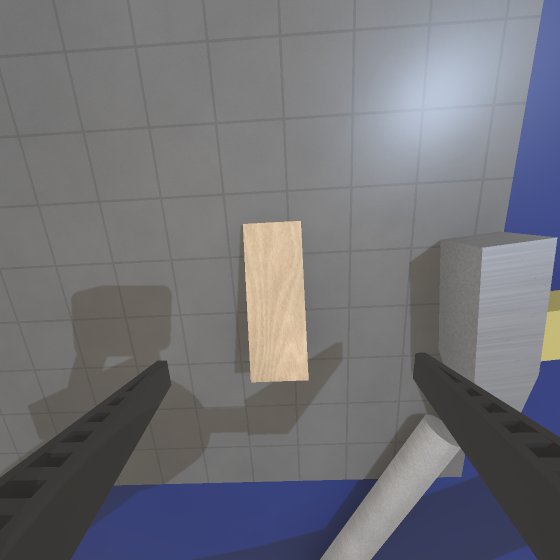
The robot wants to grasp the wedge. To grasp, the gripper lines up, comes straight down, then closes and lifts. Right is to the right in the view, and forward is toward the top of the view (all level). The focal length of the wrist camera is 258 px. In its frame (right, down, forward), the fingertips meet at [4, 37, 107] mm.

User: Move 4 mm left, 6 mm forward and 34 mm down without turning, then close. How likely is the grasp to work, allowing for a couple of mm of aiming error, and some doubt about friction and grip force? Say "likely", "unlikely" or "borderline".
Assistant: likely

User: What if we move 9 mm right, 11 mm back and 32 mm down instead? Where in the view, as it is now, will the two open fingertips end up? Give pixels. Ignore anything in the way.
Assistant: [211, 354] and [398, 348]

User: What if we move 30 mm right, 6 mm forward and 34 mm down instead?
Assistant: [249, 325] and [441, 319]
